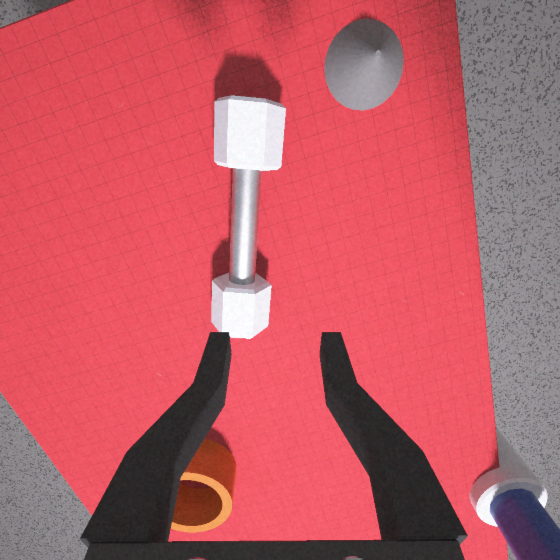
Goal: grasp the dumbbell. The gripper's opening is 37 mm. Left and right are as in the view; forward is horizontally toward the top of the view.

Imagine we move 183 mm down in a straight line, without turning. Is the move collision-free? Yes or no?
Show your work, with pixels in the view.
Path of the gripper's tip: (275, 343) to (275, 236)
Height above the table: 200 mm to 16 mm
After 162 mm, a finger hits the dumbbell at (245, 248).
Answer: No
